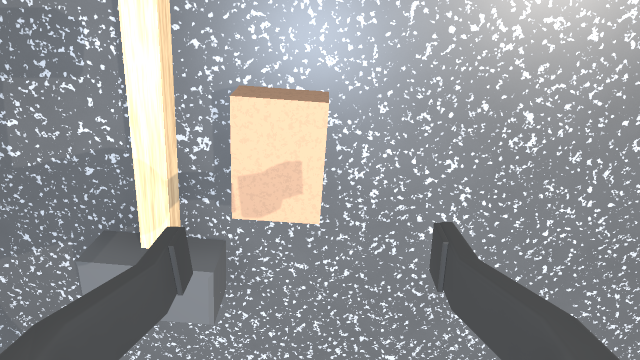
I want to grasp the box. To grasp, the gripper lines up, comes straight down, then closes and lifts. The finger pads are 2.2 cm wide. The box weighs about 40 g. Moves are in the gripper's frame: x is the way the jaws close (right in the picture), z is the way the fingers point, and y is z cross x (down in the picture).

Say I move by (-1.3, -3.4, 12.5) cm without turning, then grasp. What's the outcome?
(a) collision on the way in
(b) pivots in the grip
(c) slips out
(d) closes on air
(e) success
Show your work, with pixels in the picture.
Open fingertips: (219, 95) and (368, 92)
Their height above the table: 1.6 cm
Way in: clear.
The fingers overlap it by 1.6 cm from their tips.
Width at the pads: 6.1 cm
Once gripped, the pads press on it about 5° from head-on.
Weight: about 40 g
Center of mass: (279, 155), 3.9 cm horizontally from the middle of where it's gripped
The pads can hold that.
Answer: e

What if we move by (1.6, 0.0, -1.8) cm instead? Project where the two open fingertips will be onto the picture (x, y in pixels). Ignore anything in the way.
(220, 278) and (490, 274)

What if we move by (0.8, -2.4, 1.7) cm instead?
(213, 177) and (447, 173)

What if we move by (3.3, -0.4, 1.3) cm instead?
(276, 224) and (505, 220)
